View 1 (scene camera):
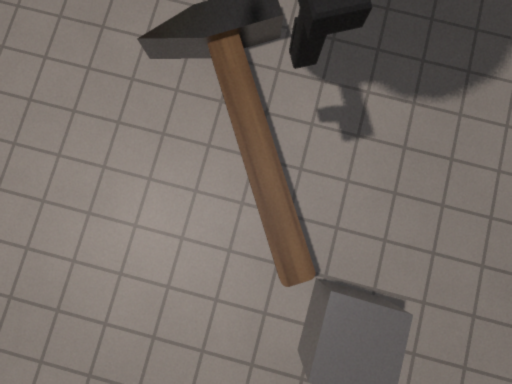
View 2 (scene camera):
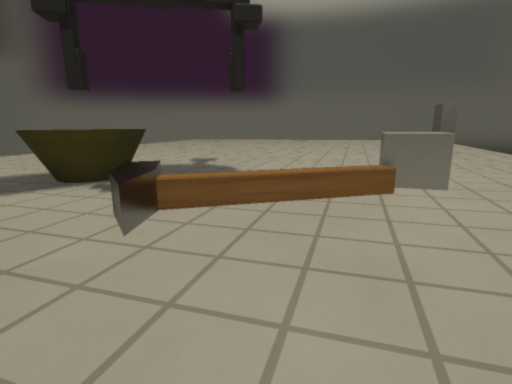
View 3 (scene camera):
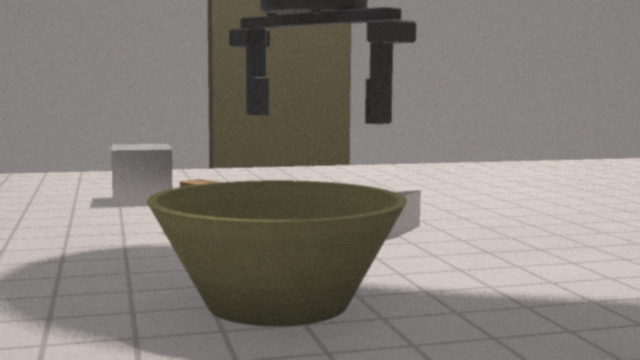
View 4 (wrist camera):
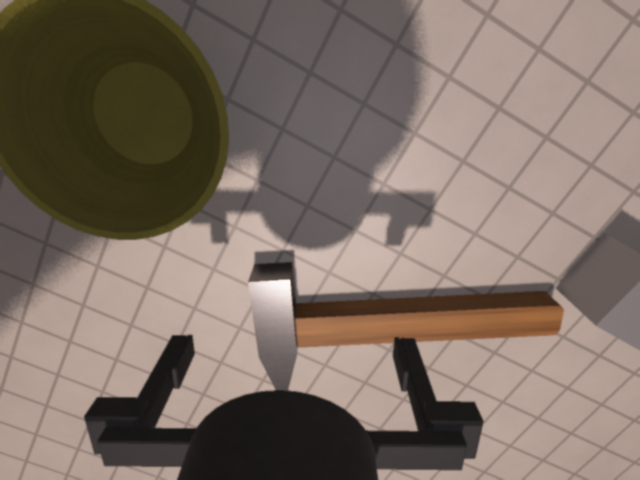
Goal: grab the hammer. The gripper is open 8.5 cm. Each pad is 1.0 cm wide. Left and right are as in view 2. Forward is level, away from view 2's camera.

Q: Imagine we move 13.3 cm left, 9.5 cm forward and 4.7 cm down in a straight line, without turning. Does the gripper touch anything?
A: Yes
